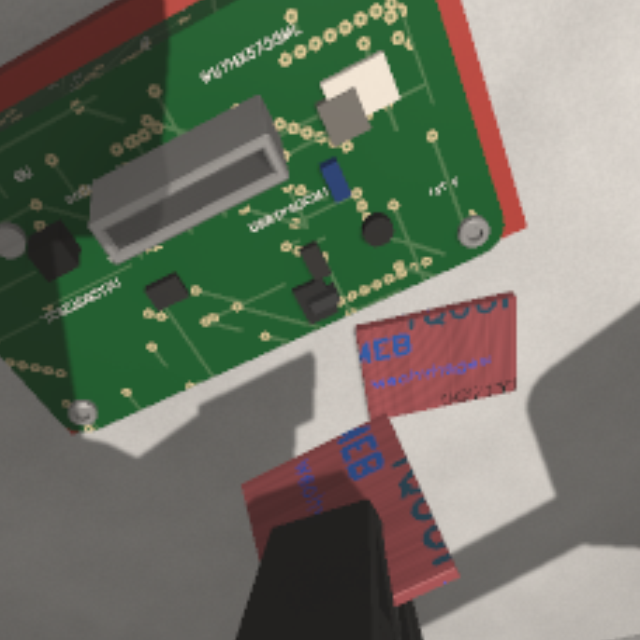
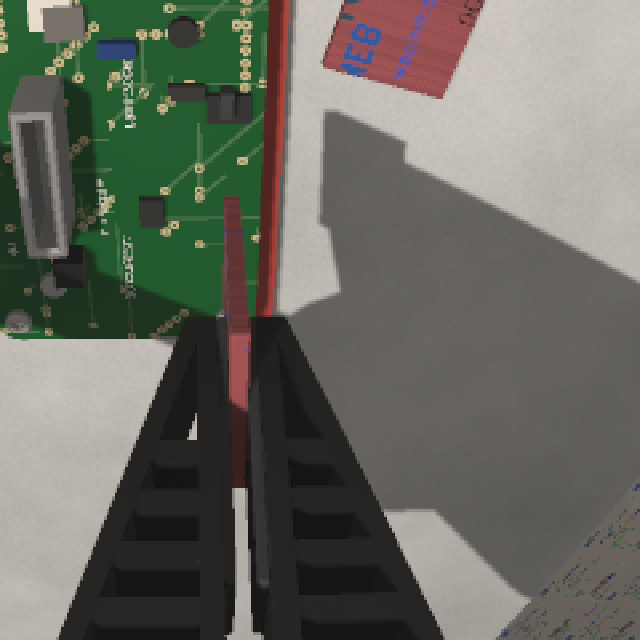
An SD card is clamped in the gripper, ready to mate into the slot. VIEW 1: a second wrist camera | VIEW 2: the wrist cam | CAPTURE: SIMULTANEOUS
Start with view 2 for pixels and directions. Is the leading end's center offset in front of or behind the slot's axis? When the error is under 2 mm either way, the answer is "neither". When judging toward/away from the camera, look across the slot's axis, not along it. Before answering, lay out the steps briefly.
View 2: leading end at (230, 268), slot at (38, 189)
View 1: leading end at (315, 452), slot at (188, 203)
Let g be the gap along the axis, d the offset away from view 2's camera, and s the offset to the right in view 2
s ≈ 30.5 mm
In view 2 it looks 4.9 mm out along the axis: 0.57 g + 0.81 d - 0.14 s = 4.9
In view 1 it looks 15.9 mm across the axis (right is positive): -0.95 d + 0.32 s = 15.9
Solving: g = 25.3 mm, d = -6.5 mm
Answer: In front
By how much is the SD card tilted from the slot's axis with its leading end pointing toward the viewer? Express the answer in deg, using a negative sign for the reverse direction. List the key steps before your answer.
If it were straight, the SD card would be seen about 38° from end-on
It's seen about 33° from end-on
Its back end leans 38 - 33 = 5° toward the viewer, so its leading end points away from the viewer
Answer: -5
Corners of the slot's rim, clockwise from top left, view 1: (105, 232), (262, 151), (274, 174), (119, 252)
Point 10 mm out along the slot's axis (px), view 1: (191, 238)
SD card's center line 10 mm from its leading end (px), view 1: (330, 497)
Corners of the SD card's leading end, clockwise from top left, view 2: (224, 194), (239, 194), (236, 335), (222, 335)
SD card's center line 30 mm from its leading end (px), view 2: (238, 407)
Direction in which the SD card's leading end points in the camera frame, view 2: [-0.01, -0.62, 0.79]
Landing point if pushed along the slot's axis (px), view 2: (225, 173)
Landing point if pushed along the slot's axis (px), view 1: (295, 352)
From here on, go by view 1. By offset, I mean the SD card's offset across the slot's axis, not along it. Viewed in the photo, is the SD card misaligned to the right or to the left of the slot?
Right
